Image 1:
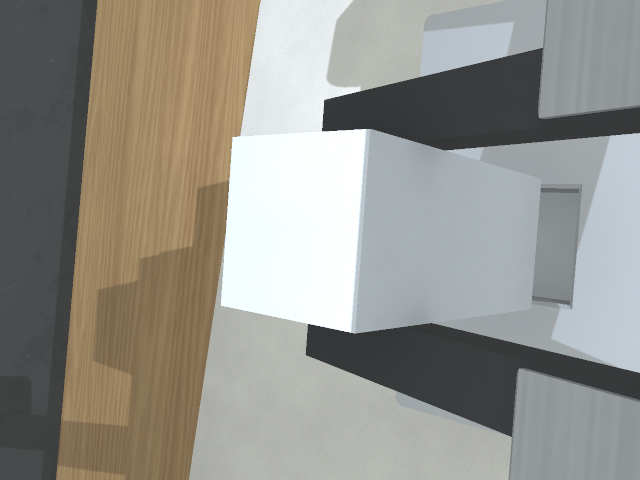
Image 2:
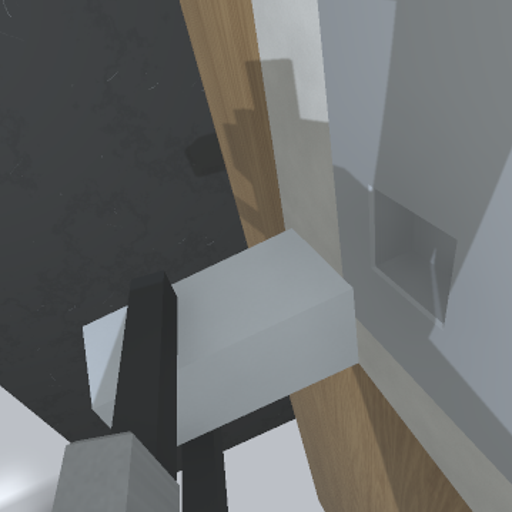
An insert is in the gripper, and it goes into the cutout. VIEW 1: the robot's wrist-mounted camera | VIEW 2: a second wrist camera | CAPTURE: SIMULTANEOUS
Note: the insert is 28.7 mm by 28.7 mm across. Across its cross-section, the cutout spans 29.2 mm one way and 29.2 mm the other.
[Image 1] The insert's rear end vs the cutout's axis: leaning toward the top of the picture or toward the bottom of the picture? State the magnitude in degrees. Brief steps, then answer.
Leading end at [475, 239]
50 mm back along its center line: [344, 230]
If it were straight, that would be at [344, 229]
The difference has a component of 0.9 px toward the bottom of the picture
At about 5.81 px/mm, that's 0.9 / 5.81 = 0.2 mm
Its rear end leans asin(0.2 / 50) = 0° that way
Answer: 0°
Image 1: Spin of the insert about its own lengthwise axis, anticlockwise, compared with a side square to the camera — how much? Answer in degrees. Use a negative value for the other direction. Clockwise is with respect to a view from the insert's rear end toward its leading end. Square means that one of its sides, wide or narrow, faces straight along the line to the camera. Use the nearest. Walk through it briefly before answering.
Across its leading end, its midline runs from [471, 300] to [480, 178]
Square to the camera, that would run from [471, 300] to [480, 178]
So it's rolled about 0°
Answer: 0
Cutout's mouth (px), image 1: [516, 242]
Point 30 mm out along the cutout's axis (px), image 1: [462, 238]
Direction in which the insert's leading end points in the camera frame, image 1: [0.65, 0.03, 0.76]
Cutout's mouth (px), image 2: [405, 256]
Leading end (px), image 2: [324, 294]
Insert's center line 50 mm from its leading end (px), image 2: [158, 371]
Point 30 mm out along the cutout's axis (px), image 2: [303, 303]
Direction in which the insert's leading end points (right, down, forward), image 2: [0.90, -0.43, -0.03]
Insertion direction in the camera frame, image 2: [0.91, -0.42, -0.03]
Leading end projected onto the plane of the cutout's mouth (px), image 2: [405, 257]
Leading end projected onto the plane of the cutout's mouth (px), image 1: [516, 243]
